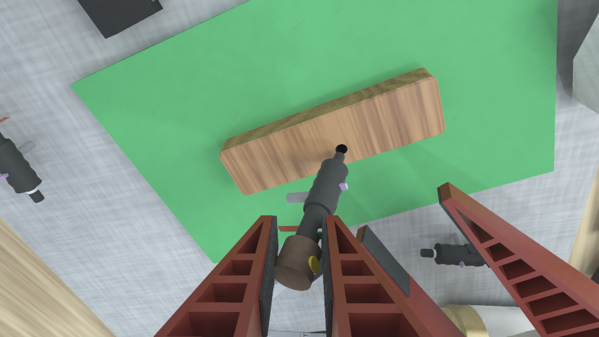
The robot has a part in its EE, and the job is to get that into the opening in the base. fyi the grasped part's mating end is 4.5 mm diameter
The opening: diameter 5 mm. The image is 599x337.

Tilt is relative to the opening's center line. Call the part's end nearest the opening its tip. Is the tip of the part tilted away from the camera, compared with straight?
No

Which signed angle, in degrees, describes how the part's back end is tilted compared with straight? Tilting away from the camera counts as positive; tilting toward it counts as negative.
+5°

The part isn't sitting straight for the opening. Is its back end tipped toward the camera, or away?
Away

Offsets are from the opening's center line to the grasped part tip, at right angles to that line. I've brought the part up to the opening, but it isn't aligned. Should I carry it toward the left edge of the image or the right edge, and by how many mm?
The right edge, 1.1 mm

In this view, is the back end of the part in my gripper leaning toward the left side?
Yes

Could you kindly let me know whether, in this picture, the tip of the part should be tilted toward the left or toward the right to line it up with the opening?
The tip should be tilted toward the left.

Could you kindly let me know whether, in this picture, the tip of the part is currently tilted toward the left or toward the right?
The tip is tilted toward the right.

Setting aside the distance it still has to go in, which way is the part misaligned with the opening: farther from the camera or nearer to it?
Farther

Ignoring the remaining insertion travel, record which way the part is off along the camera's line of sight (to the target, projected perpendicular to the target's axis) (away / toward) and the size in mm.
Away, 1.4 mm
